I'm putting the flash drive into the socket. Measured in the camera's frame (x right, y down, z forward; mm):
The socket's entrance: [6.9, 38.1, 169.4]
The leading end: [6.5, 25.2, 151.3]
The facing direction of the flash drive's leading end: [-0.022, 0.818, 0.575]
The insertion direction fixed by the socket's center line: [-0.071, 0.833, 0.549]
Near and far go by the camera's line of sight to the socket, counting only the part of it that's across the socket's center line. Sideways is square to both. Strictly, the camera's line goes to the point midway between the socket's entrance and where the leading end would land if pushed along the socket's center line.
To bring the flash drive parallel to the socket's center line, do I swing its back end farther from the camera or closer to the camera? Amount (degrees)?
2.1 deg farther
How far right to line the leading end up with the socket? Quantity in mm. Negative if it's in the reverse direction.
1
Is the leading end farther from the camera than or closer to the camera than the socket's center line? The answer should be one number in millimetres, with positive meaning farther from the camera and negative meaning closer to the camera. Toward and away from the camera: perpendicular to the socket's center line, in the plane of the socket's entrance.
-8
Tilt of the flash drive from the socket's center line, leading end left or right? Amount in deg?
2.6 deg right
